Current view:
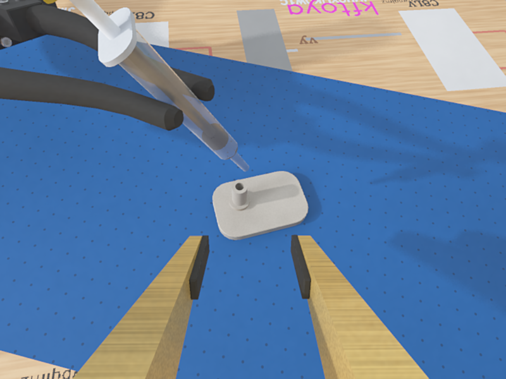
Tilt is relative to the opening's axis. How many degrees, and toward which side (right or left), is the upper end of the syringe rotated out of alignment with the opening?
26° to the left

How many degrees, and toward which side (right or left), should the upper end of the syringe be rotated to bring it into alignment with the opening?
26° to the right

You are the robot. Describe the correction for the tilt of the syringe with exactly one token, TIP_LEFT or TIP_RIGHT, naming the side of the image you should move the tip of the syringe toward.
TIP_LEFT

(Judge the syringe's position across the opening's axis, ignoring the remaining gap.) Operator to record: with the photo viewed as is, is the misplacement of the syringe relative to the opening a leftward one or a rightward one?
Rightward

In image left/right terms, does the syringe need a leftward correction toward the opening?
Yes

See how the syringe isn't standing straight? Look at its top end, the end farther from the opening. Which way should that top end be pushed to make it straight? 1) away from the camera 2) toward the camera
1

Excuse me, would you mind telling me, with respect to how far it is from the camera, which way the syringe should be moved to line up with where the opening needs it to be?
Farther from the camera

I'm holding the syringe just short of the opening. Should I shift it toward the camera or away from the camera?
I should shift it away from the camera.

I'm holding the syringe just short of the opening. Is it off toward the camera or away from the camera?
It's off toward the camera.
